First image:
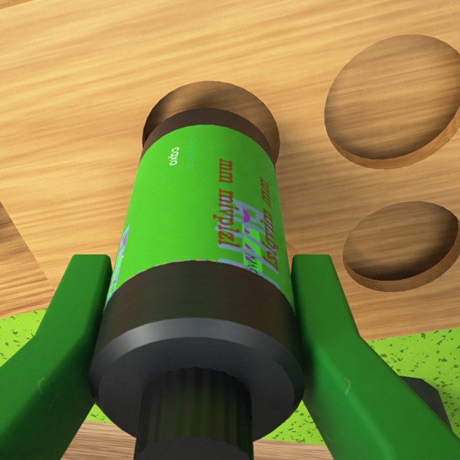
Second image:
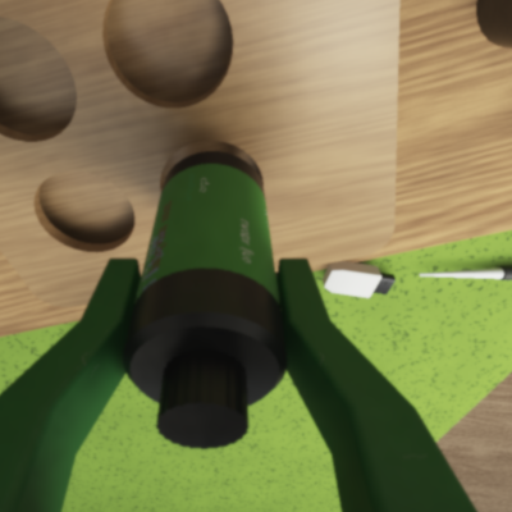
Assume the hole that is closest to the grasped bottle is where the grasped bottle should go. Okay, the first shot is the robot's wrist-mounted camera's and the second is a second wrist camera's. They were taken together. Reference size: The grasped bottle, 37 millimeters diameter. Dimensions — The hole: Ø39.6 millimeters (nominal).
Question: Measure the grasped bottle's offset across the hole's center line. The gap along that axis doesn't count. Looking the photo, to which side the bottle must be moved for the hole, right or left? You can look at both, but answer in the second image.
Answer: Left

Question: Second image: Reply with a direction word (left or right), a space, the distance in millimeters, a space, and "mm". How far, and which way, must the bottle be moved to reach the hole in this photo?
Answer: left 0.7 mm

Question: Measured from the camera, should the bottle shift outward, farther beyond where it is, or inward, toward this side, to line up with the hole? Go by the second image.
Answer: Outward

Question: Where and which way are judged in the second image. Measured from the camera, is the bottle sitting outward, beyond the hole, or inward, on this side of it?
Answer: Inward
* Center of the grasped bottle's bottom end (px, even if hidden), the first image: (207, 166)
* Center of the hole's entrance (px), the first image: (211, 146)
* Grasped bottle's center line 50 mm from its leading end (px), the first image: (201, 294)
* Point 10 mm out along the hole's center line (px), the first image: (210, 164)
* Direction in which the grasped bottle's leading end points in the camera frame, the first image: [0.00, -0.63, 0.78]
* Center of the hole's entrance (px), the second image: (211, 188)
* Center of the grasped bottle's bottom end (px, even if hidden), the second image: (213, 194)
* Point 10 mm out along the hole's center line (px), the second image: (211, 203)
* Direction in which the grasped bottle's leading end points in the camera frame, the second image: [0.00, -0.62, 0.78]
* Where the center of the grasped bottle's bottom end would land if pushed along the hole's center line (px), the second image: (213, 184)
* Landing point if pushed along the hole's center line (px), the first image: (208, 152)
